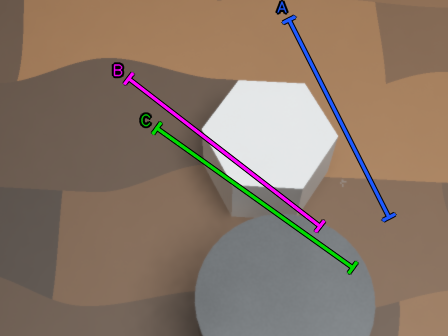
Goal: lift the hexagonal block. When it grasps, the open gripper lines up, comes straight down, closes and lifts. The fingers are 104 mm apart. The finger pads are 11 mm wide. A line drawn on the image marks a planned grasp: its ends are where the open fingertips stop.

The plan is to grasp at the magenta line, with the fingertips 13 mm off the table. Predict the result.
It's held firmly, and lifts cleanly.
